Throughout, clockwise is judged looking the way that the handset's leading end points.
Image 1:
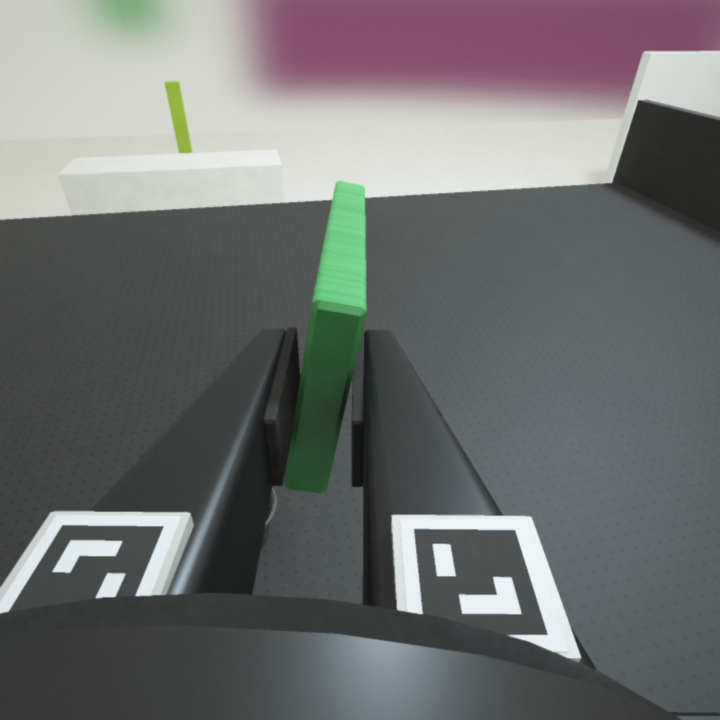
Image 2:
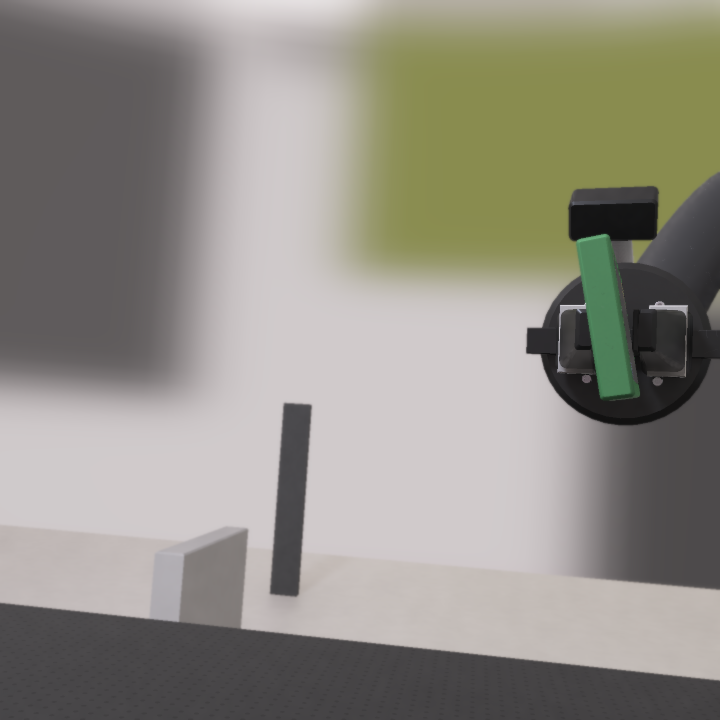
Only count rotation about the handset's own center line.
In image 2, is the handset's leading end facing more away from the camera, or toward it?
Toward

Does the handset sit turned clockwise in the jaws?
Yes

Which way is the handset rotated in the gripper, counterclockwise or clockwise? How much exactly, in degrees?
10 deg clockwise
